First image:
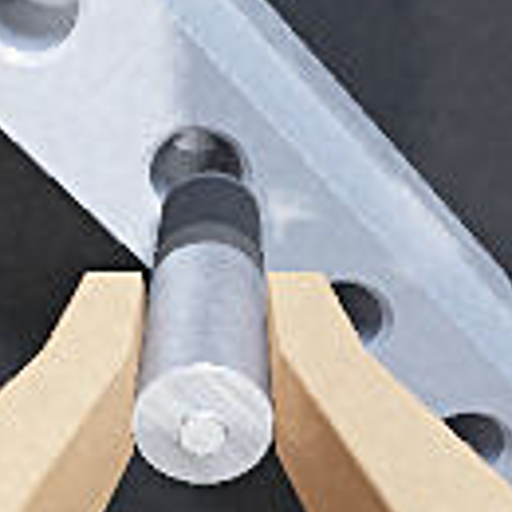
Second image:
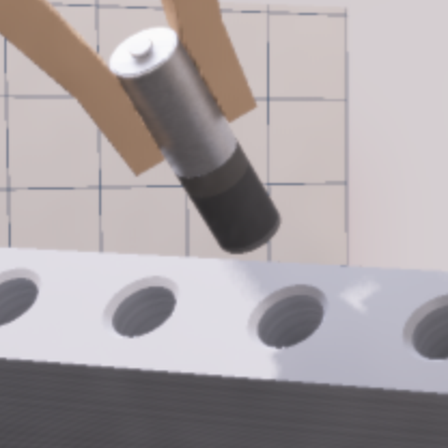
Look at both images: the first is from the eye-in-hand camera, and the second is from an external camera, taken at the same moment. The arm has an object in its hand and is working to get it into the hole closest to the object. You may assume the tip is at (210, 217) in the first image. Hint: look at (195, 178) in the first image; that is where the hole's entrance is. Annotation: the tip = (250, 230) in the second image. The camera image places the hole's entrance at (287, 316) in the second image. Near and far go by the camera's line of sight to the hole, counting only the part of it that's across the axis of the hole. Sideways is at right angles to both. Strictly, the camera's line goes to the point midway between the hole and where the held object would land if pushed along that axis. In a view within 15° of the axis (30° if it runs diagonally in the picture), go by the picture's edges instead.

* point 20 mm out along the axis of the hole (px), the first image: (194, 234)
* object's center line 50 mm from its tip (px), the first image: (202, 428)
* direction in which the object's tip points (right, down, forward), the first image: [0.02, -0.43, 0.90]
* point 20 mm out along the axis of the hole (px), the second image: (252, 254)
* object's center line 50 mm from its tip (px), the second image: (142, 51)
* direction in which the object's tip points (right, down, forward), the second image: [0.27, 0.67, 0.69]
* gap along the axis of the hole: 22.5 mm
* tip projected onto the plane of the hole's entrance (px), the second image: (289, 300)
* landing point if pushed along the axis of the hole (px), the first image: (209, 155)
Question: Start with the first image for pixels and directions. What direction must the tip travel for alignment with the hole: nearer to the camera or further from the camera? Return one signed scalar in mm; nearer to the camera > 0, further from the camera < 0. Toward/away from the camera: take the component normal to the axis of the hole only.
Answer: -4.1
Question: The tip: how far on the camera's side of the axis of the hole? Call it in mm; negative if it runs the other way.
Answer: 4.1
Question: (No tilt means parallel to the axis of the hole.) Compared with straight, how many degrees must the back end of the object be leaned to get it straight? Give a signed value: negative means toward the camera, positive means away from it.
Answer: +2°
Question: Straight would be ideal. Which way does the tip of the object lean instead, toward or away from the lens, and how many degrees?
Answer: Away from the lens, 2°
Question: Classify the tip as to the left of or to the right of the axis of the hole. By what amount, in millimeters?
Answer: right, 2.3 mm
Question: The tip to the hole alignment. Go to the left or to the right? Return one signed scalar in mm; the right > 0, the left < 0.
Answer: -2.3
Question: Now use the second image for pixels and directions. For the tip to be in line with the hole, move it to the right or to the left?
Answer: left
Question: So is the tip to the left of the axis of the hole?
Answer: no
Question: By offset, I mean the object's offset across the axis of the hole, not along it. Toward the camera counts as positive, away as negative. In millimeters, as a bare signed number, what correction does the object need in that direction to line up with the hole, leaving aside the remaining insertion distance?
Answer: 4.3
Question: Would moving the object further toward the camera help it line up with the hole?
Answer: Yes
